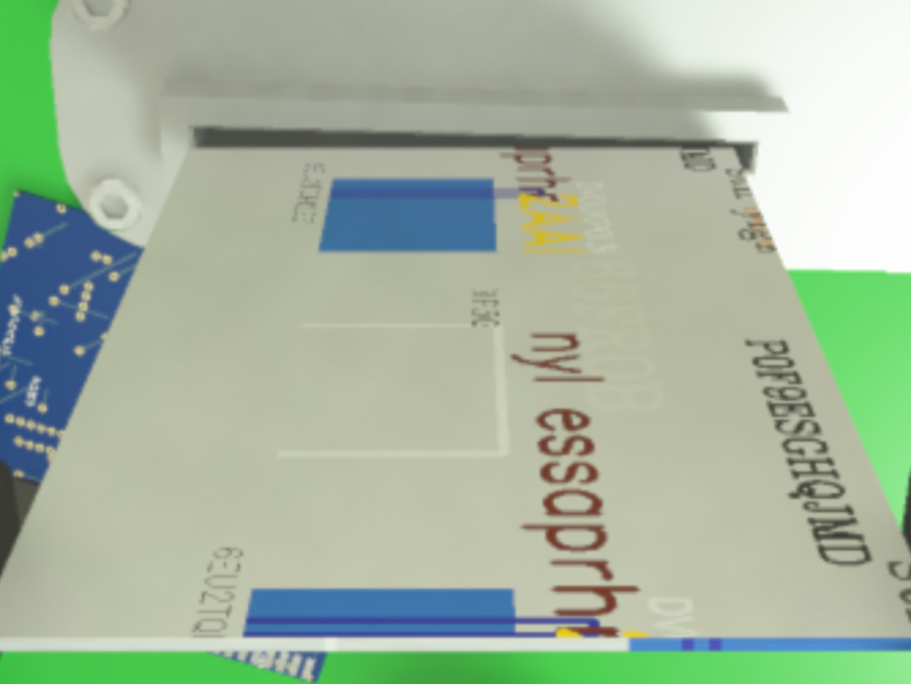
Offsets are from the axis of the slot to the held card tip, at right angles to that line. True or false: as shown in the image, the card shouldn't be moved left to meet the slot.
True

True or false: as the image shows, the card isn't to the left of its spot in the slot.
False

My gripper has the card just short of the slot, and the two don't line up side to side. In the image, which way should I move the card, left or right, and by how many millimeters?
Right, 1.3 mm

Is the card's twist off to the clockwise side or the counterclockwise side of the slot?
counterclockwise
